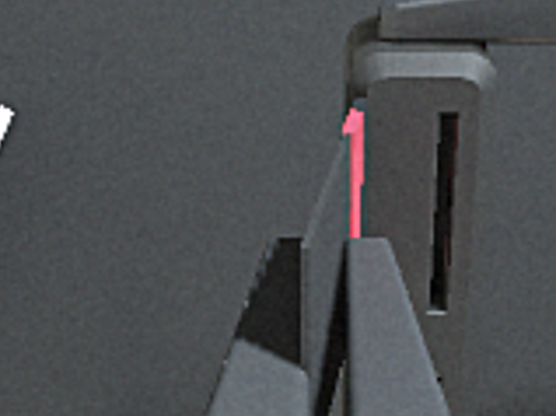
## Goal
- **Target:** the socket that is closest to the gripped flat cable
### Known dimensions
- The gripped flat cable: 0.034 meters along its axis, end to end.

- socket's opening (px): [442, 217]
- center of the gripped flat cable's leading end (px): [359, 199]
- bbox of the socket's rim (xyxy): [429, 114, 456, 312]
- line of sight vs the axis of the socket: 23.5°
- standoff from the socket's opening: 0.8 mm
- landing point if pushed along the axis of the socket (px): [359, 196]

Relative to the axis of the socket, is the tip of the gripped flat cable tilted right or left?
right

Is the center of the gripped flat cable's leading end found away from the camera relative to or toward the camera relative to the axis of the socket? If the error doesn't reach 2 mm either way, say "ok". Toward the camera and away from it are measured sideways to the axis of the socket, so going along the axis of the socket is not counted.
toward

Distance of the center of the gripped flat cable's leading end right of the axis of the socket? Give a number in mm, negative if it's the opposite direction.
-7.8

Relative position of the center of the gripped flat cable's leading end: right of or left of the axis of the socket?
left

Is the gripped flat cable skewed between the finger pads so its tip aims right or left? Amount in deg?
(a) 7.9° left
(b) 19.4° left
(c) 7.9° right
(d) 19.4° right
c
